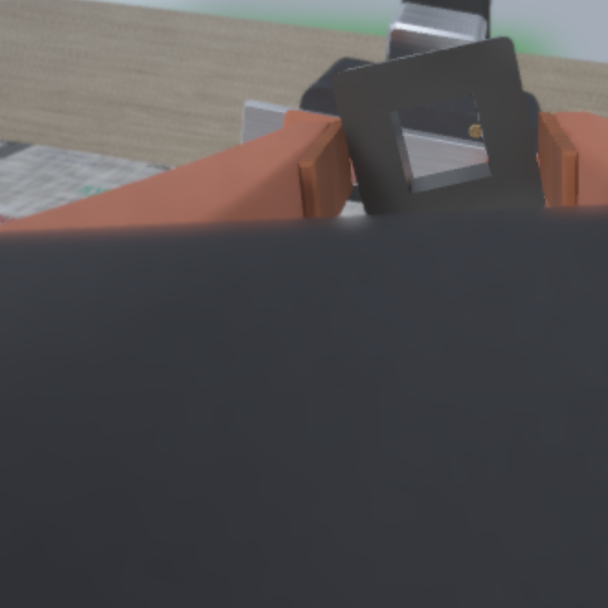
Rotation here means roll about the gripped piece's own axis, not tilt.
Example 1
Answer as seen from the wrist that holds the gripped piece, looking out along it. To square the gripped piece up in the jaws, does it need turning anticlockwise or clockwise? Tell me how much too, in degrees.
Clockwise, 10°

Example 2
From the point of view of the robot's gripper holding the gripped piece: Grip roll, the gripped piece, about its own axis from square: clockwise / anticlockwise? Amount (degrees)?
Anticlockwise, 10°
